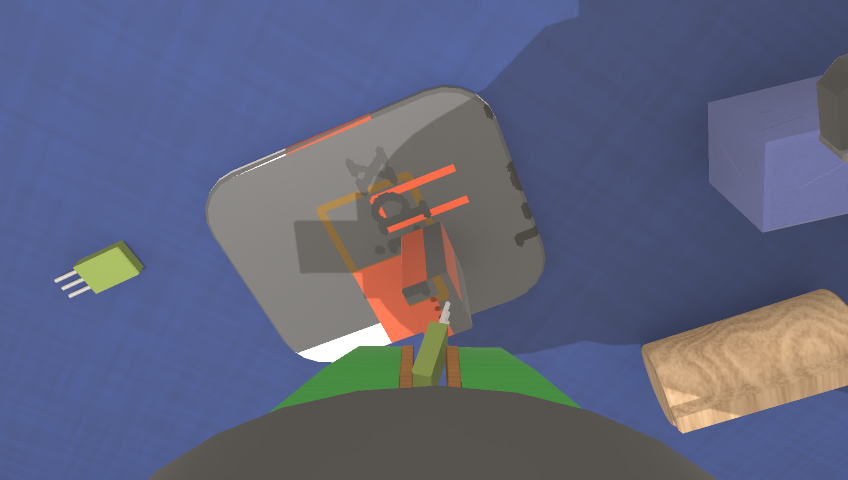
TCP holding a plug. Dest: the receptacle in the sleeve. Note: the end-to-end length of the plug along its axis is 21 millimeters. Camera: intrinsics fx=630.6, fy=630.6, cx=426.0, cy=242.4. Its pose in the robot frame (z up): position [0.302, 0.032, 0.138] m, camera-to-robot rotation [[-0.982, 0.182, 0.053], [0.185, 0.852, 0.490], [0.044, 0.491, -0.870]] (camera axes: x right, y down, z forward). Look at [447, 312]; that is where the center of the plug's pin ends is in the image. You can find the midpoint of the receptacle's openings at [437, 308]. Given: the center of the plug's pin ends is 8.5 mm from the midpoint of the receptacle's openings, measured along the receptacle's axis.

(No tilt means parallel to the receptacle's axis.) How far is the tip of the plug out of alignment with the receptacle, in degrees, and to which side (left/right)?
18 degrees, right
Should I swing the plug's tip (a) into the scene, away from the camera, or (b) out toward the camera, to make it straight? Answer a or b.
a
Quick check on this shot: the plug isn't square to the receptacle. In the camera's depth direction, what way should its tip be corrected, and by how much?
Away from the camera, 5°
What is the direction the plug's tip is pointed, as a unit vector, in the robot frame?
[-0.31, -0.06, -0.95]
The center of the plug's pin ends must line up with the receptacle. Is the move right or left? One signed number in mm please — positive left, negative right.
+1.9
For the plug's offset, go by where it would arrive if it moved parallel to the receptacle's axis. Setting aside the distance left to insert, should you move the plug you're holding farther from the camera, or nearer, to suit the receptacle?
Farther
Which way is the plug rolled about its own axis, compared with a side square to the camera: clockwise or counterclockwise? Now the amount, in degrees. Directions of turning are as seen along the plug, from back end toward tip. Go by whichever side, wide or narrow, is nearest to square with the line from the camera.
12 deg counterclockwise
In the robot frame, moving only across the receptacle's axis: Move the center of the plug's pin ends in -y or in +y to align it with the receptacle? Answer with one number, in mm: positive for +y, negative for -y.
+4.7
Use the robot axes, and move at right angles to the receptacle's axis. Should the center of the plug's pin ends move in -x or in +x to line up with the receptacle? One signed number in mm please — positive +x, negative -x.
+2.3
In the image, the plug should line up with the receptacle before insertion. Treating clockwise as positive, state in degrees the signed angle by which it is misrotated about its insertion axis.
+23°
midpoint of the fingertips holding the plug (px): [429, 355]
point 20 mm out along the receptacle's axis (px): [444, 370]
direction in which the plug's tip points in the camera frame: [0.25, -0.57, 0.78]
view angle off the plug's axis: 44 deg
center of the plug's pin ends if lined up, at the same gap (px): [440, 332]
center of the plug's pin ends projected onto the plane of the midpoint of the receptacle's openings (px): [444, 289]
